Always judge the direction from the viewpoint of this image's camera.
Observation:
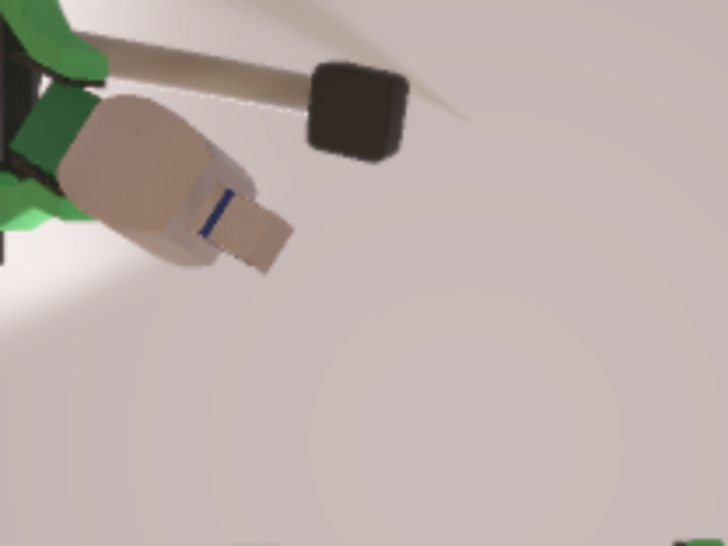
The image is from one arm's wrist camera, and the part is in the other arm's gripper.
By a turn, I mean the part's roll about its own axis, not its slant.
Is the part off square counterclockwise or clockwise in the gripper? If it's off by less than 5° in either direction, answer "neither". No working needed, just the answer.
clockwise
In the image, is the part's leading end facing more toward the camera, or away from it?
toward
